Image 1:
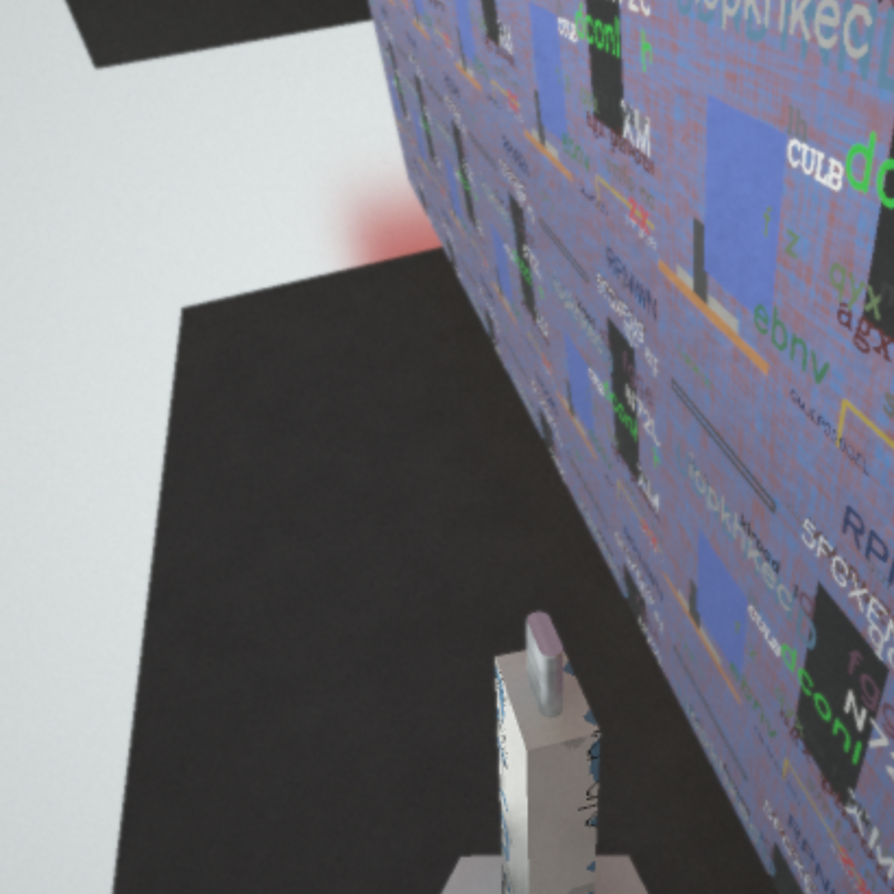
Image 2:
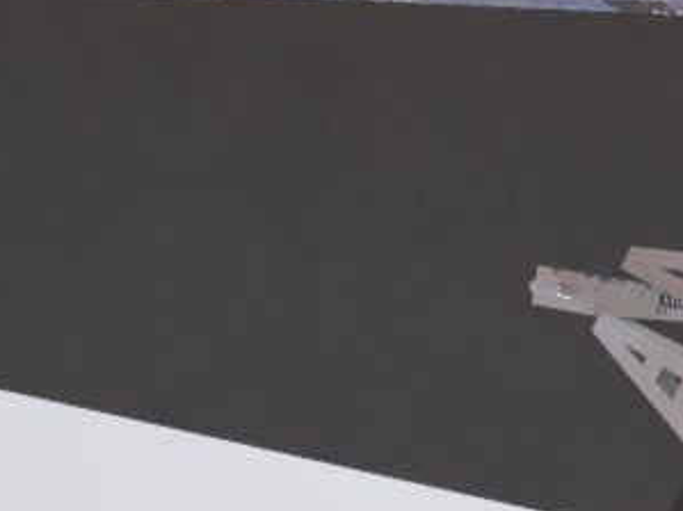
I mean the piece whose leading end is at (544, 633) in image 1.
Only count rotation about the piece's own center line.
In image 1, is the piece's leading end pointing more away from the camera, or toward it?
Toward

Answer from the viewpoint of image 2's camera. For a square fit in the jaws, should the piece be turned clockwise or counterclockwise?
Clockwise
